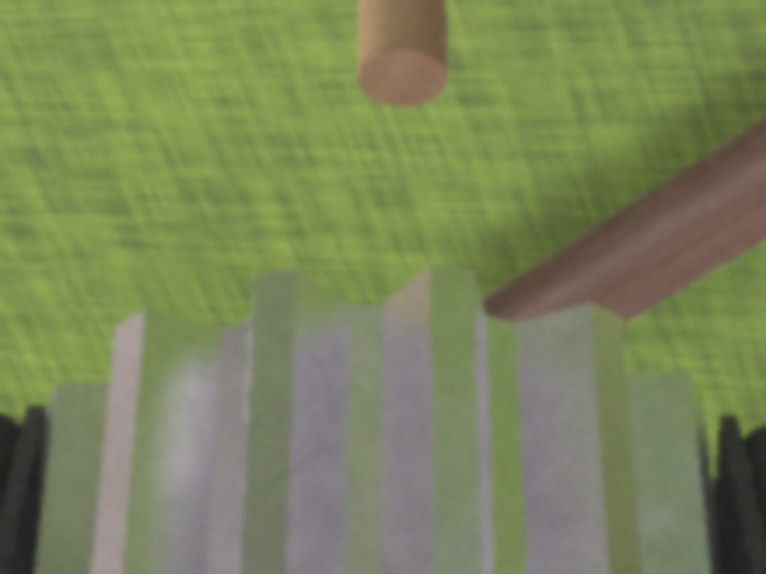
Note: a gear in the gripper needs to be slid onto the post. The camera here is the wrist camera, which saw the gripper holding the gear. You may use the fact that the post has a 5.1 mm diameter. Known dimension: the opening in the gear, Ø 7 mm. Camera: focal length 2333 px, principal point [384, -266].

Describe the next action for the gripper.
Shift the gear 0.0011 m right. Then push it straight on.
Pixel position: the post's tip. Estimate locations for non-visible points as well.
[402, 79]
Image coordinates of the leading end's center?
[377, 450]
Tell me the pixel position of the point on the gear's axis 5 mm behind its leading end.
[377, 545]
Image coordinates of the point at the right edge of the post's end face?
[447, 79]
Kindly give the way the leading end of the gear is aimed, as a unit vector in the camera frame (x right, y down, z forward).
[0.00, -0.69, 0.72]
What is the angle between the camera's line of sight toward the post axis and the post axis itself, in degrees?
52
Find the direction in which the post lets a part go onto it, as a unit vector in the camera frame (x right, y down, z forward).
[0.01, -0.68, 0.73]
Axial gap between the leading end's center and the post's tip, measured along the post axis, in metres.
0.0228 m
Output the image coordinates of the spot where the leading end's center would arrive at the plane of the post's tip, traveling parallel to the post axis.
[383, 85]
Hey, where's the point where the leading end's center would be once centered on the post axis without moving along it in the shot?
[399, 444]
